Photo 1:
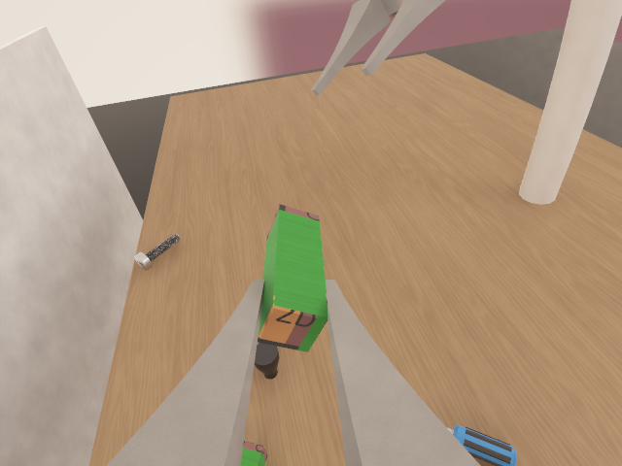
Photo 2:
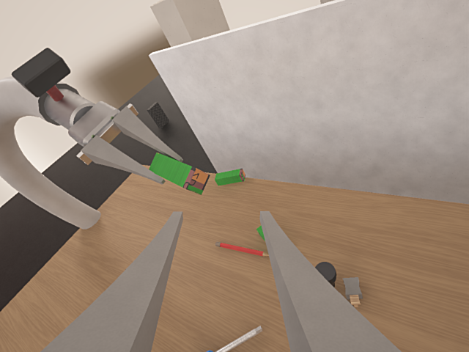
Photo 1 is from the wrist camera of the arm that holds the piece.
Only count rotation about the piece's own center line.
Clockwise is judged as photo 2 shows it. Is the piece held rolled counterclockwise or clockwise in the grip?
counterclockwise

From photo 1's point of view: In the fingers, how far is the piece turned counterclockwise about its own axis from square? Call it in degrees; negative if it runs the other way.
-19

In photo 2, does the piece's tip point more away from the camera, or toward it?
toward

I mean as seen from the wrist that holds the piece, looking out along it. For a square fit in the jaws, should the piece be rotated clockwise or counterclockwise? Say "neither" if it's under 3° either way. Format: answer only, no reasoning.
counterclockwise
